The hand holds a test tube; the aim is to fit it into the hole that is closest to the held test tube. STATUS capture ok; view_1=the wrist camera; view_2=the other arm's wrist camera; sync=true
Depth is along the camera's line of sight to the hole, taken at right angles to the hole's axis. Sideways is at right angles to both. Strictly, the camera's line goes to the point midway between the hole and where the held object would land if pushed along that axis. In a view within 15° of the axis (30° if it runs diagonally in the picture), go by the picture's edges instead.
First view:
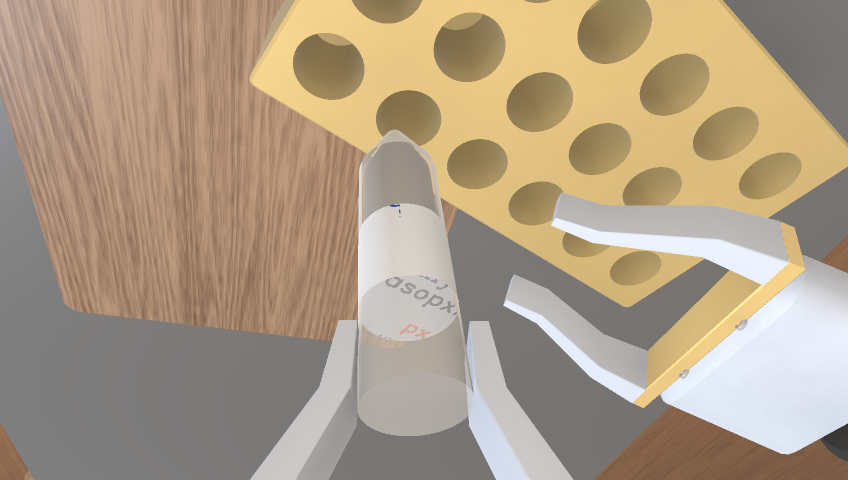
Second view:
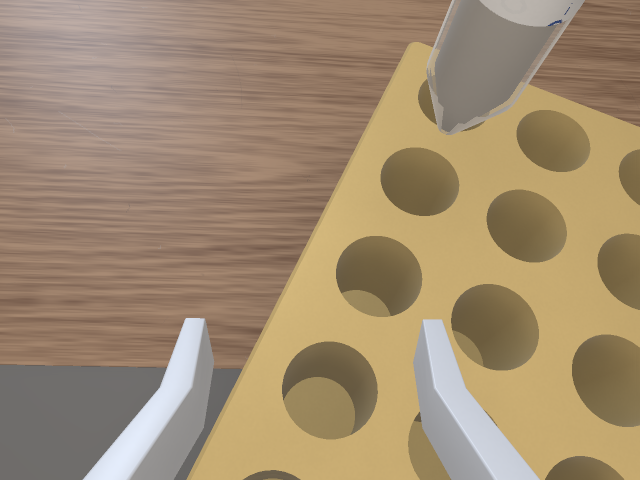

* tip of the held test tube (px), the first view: (394, 137)
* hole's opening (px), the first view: (408, 120)
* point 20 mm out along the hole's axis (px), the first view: (409, 151)
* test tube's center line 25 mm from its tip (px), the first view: (398, 182)
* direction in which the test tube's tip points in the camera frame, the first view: [-0.08, -0.68, 0.73]
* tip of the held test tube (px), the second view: (447, 126)
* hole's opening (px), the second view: (419, 180)
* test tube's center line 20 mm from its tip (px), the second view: (472, 78)
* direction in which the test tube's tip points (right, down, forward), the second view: [-0.10, 0.39, 0.91]
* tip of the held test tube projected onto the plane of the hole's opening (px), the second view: (430, 164)
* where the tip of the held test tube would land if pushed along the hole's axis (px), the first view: (394, 108)
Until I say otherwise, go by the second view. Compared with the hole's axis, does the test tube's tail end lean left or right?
right
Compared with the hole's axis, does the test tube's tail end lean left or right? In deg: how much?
2.2 degrees right
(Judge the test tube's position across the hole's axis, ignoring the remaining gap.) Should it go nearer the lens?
Yes
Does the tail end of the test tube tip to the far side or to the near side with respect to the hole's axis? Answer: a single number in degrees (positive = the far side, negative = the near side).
-1.6
